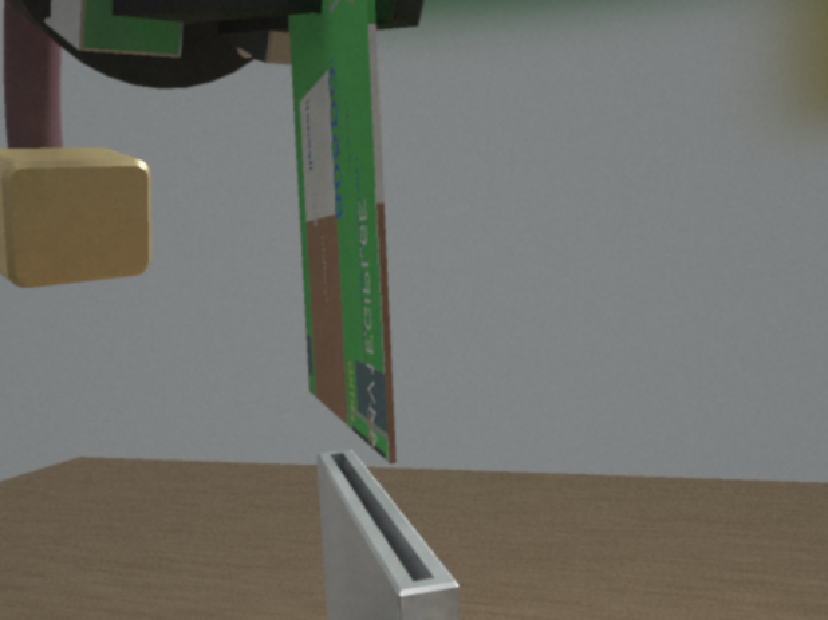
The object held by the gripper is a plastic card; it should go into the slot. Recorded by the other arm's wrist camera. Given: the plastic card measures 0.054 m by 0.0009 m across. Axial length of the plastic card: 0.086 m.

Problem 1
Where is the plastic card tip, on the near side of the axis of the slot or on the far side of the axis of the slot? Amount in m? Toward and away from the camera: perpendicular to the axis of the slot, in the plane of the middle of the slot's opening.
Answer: far side, 0.0143 m
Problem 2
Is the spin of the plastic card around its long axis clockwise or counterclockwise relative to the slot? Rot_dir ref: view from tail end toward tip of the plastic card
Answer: counterclockwise
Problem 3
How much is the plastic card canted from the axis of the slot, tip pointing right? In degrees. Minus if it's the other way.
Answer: -1
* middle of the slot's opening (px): (369, 501)
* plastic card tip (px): (343, 420)
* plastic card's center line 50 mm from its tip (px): (325, 70)
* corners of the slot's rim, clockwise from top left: (329, 454), (343, 452), (434, 577), (412, 580)
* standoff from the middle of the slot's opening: 0.0079 m
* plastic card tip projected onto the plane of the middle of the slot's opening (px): (347, 473)
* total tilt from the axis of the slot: 1 deg
